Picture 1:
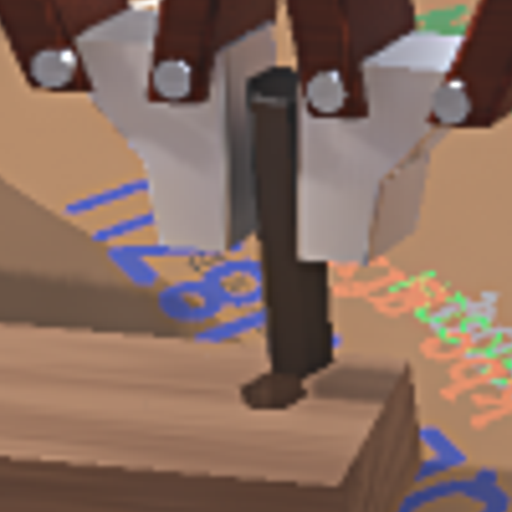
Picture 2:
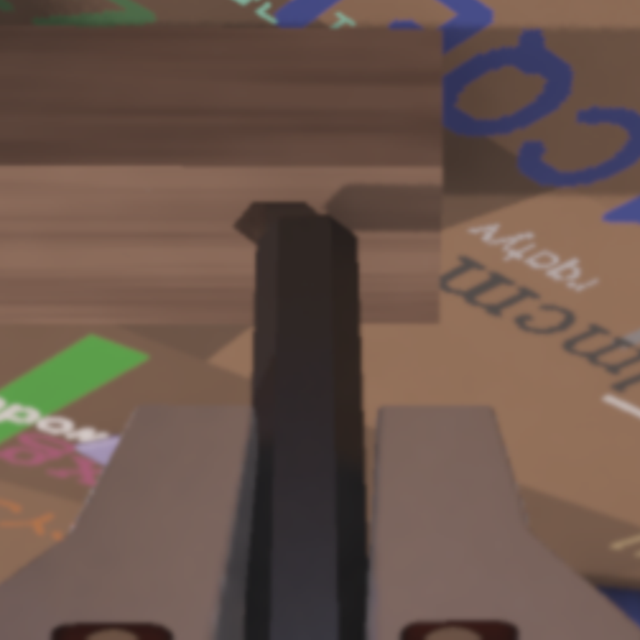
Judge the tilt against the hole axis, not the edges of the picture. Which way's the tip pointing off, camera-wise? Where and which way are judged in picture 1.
Away from the camera.
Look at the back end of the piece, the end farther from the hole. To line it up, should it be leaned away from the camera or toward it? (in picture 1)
Away
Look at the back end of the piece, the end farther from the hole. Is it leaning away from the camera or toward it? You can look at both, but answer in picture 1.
Toward it
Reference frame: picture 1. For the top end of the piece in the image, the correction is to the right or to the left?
left
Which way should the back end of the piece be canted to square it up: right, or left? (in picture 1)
It should be canted left.
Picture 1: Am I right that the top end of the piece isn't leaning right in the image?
No
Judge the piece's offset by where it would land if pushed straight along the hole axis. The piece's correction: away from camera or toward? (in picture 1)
Toward the camera.
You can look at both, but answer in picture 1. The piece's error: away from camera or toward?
Away from the camera.
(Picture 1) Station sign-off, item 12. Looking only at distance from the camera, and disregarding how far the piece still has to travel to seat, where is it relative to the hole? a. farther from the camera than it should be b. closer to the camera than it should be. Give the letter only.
a
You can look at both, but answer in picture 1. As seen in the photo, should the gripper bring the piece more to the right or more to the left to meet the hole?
It should bring it more to the left.
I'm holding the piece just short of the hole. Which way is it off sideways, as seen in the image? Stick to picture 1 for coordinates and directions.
Right.
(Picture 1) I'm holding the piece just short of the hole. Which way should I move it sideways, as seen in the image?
Left.
